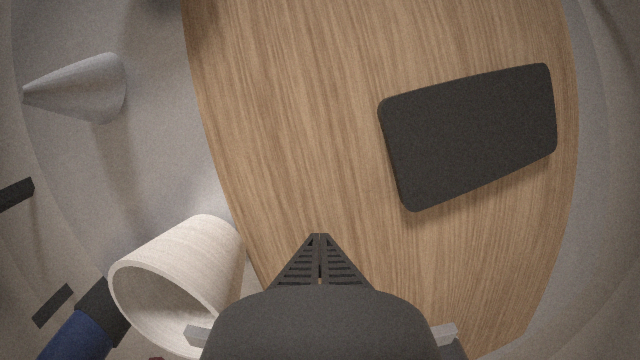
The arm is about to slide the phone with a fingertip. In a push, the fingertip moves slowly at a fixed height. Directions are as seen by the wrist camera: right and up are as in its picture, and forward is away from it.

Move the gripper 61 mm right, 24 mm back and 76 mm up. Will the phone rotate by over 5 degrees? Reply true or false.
true

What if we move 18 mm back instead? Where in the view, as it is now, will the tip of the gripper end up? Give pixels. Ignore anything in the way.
(319, 246)

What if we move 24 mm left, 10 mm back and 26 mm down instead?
(281, 280)
